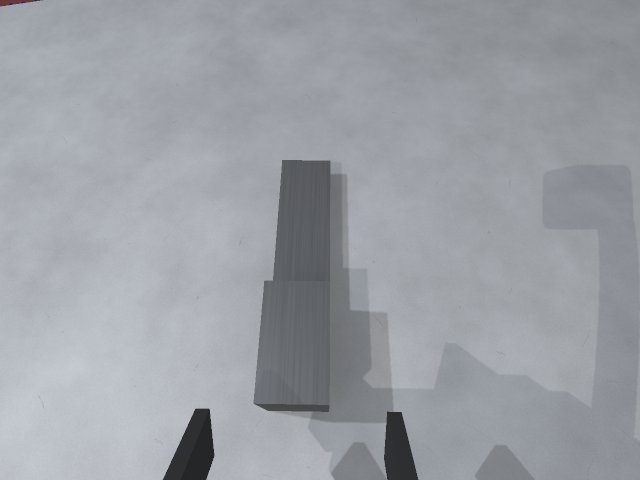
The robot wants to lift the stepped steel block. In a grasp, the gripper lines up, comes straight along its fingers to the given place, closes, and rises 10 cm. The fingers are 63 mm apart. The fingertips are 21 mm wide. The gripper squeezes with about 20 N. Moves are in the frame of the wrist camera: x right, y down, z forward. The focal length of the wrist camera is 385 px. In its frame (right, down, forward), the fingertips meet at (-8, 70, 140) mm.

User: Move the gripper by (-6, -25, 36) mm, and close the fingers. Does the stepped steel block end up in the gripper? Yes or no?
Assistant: No

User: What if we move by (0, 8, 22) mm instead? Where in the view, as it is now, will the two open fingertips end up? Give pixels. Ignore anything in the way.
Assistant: (226, 424) and (376, 427)

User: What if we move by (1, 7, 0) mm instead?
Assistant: (215, 451) and (388, 454)
